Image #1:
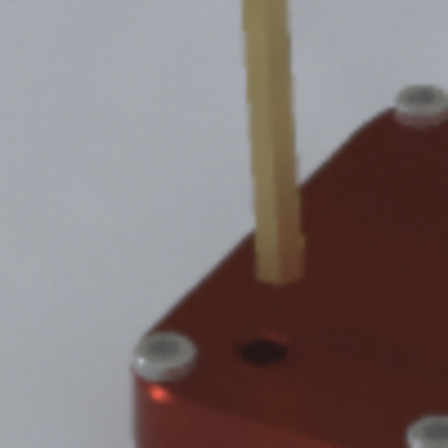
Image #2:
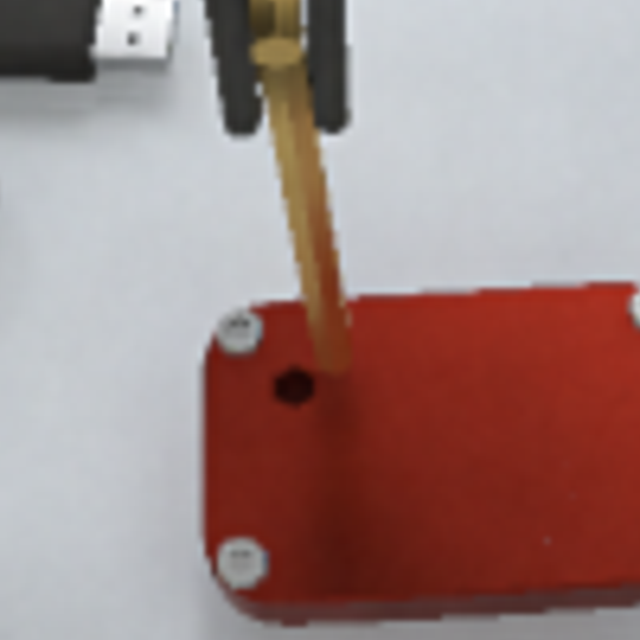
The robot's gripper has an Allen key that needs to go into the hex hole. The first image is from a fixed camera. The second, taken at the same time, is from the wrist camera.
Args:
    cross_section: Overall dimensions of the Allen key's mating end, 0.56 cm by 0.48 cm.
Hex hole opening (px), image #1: (262, 348)
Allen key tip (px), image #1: (280, 273)
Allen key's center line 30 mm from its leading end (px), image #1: (267, 38)
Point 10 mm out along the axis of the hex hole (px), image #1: (260, 270)
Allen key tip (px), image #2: (335, 358)
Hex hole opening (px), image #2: (294, 384)
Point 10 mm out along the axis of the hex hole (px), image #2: (288, 354)
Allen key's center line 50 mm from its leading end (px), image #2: (301, 166)
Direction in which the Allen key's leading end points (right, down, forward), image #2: [0.08, 0.56, 0.82]
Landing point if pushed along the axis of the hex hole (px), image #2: (337, 375)
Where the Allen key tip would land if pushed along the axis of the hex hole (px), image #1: (281, 318)
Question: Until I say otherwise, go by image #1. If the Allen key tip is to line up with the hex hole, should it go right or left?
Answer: Left
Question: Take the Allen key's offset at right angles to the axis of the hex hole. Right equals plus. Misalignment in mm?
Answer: 2.2 mm
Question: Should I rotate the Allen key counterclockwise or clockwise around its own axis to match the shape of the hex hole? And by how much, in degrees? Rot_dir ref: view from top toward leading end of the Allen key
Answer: Hard to tell from this view: somewhere between 16° clockwise and 20° counterclockwise. A closer look or another angle would help.
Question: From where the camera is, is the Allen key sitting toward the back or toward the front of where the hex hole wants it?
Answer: back
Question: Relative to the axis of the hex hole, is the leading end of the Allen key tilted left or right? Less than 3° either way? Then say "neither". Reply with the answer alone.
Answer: neither
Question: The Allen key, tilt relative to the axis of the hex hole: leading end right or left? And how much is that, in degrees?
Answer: Right, 2°
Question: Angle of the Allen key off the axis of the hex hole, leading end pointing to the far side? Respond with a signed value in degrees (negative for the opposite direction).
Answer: 1
